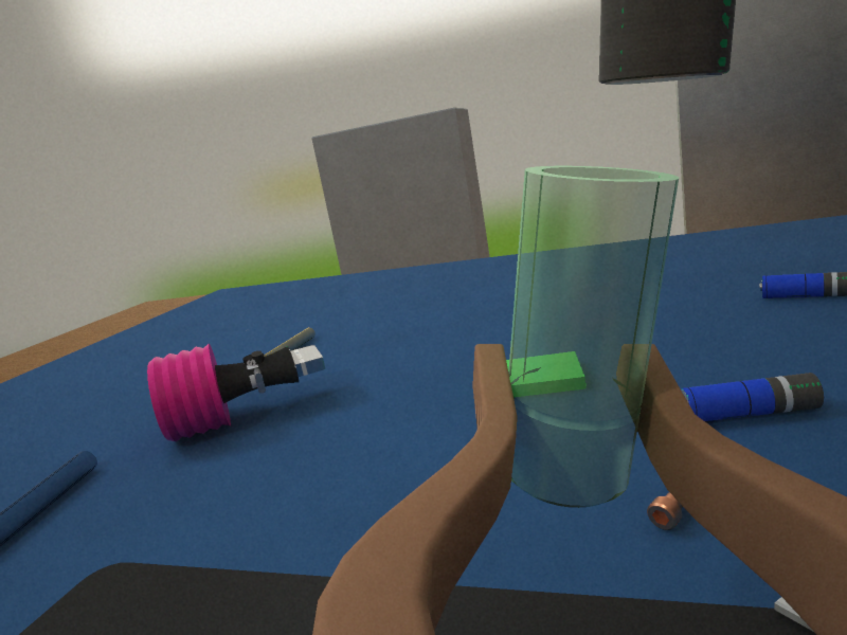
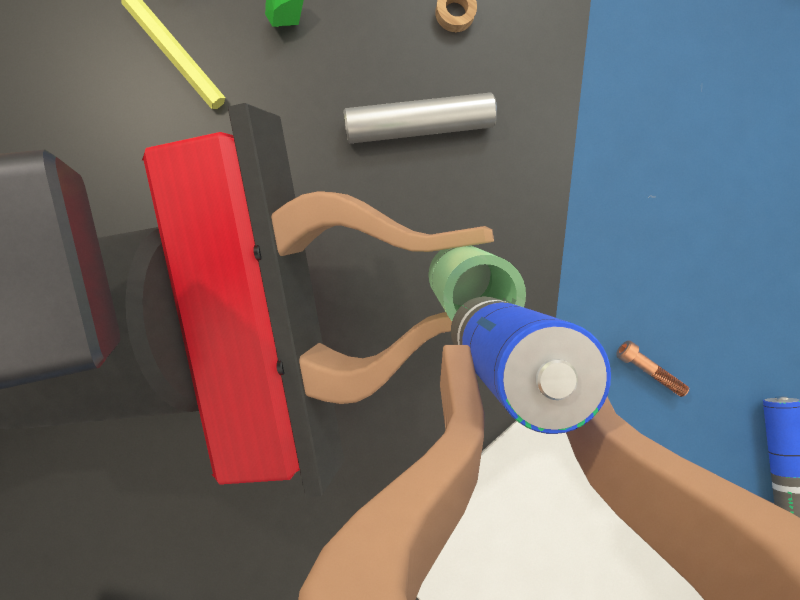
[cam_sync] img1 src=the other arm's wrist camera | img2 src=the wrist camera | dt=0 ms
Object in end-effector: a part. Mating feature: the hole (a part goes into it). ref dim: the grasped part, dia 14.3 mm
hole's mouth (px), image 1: (599, 172)
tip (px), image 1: (661, 80)
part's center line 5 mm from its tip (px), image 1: (664, 33)
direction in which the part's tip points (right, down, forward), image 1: [0.06, 0.95, 0.32]
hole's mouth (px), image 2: (484, 296)
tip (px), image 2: (483, 330)
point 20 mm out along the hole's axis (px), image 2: (502, 311)
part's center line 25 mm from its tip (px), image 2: (510, 347)
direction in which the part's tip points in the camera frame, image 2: [-0.03, -0.07, 1.00]
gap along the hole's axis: 11.1 mm
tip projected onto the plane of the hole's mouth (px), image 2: (475, 319)
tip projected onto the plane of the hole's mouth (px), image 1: (647, 176)
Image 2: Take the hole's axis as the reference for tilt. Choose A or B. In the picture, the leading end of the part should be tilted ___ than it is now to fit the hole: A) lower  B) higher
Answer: B
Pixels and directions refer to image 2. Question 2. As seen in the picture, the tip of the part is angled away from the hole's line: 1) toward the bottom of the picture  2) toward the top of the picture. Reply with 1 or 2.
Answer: 1
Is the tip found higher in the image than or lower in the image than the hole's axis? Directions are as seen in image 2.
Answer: lower
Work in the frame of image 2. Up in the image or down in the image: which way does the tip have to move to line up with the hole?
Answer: up
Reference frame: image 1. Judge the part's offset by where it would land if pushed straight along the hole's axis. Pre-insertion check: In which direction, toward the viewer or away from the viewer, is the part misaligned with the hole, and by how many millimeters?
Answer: Toward the viewer, 1.1 mm
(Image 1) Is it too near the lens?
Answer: Yes
